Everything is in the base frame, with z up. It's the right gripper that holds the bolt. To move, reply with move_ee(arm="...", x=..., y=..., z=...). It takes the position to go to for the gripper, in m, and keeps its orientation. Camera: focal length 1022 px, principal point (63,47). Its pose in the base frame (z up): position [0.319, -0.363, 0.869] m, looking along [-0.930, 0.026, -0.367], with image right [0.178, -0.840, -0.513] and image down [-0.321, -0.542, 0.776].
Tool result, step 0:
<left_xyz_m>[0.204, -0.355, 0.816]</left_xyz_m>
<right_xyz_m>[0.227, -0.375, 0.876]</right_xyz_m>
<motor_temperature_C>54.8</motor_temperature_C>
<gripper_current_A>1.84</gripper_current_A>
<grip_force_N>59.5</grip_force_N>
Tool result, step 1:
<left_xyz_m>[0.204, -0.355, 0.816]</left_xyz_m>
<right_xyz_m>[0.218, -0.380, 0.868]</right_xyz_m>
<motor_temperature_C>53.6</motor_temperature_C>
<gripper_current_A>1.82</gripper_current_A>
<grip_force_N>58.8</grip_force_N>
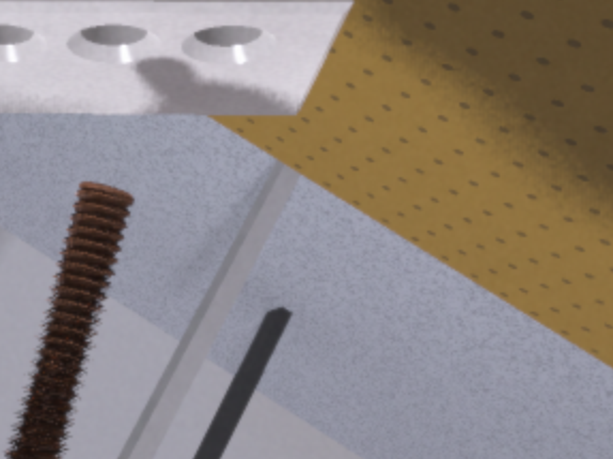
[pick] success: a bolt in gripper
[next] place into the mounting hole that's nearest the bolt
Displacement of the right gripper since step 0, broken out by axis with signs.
[-0.009, -0.005, -0.008]
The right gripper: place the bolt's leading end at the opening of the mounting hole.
move_ee(arm="right", x=0.219, y=-0.373, z=0.855)
